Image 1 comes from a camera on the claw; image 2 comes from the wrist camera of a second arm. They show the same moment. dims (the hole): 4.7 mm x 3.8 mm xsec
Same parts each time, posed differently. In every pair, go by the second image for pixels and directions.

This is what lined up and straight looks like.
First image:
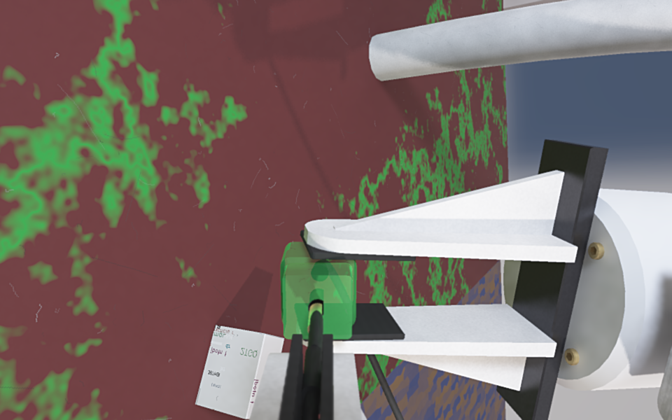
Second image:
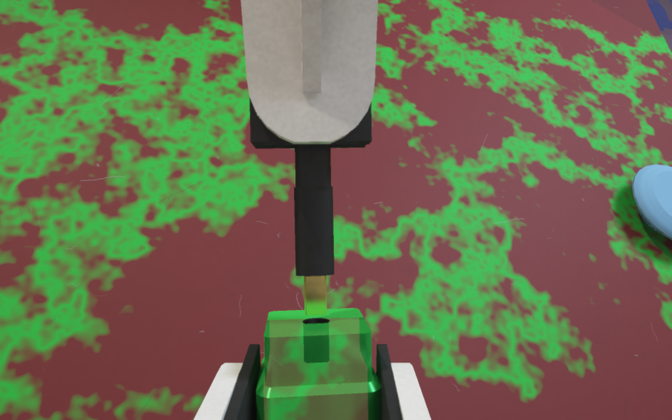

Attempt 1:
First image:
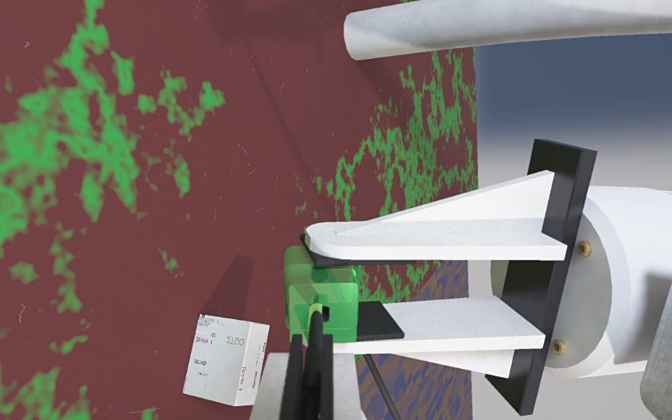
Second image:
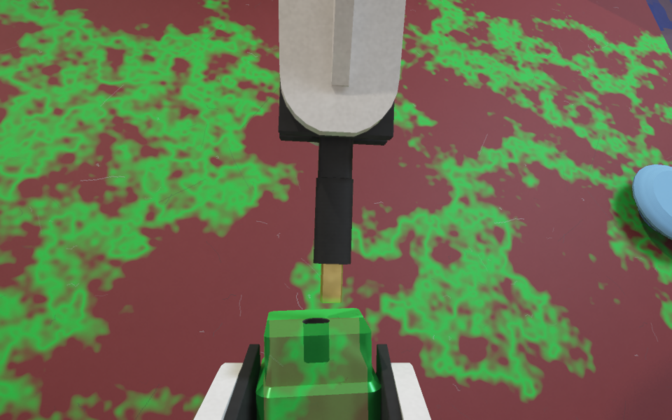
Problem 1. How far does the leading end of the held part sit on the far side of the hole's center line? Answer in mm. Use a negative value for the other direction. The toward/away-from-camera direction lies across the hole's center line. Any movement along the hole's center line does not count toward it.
+2
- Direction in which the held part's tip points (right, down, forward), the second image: [-0.03, 1.00, -0.04]

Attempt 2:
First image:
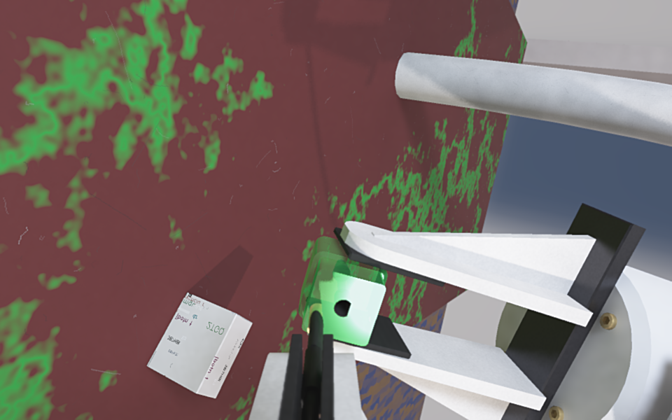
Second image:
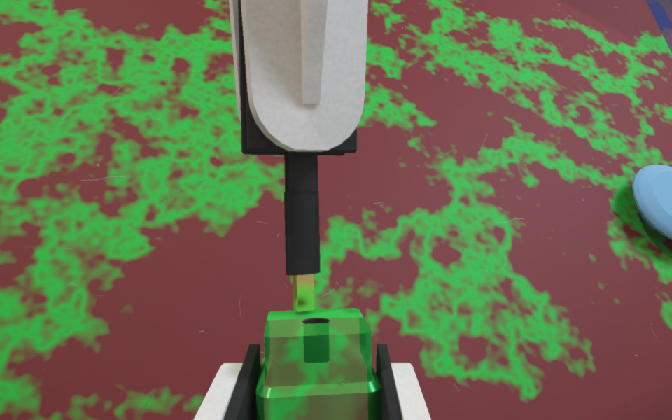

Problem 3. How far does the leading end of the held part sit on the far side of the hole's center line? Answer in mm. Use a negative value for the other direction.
+6
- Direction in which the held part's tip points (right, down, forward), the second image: [0.02, 1.00, 0.03]

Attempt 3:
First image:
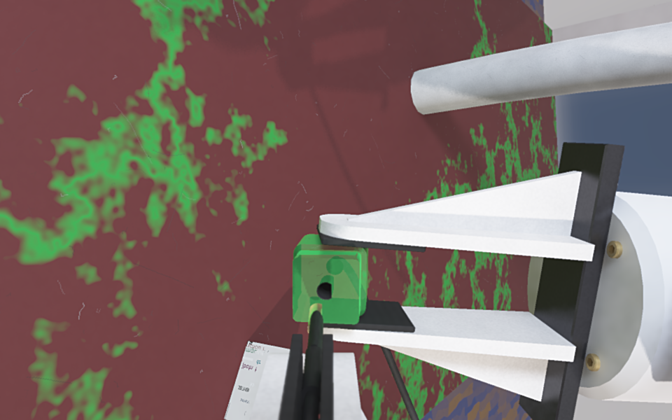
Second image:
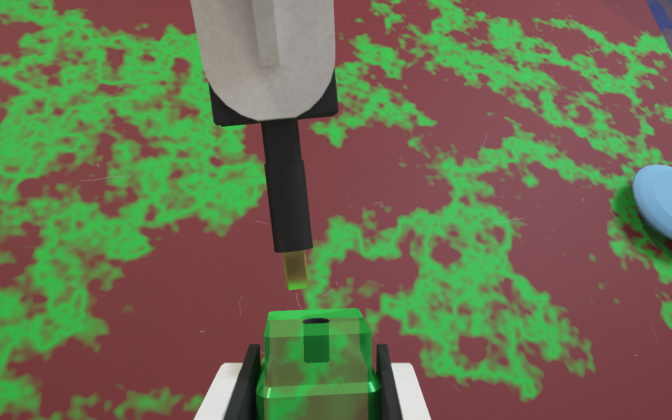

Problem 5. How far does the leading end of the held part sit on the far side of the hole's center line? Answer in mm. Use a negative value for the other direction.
+1
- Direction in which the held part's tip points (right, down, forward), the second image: [0.10, 0.98, 0.15]
